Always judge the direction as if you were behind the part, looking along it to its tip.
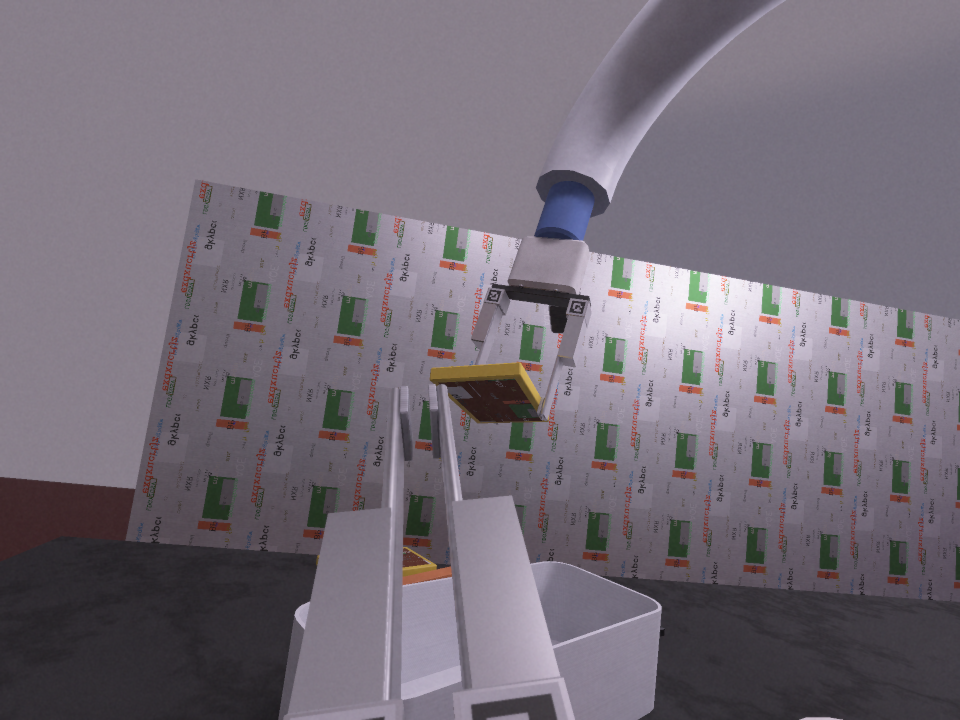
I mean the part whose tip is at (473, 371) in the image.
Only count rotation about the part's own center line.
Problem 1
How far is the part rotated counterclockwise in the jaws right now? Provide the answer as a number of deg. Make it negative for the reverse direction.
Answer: -15
